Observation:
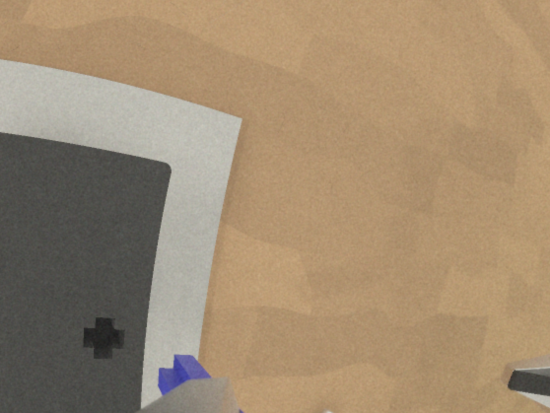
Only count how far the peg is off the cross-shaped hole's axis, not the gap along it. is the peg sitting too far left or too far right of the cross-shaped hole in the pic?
too far right

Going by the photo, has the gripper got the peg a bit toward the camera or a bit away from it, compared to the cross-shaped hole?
A bit away from the camera, 7.5 mm.

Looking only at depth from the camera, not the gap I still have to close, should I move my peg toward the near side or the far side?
Toward the near side.
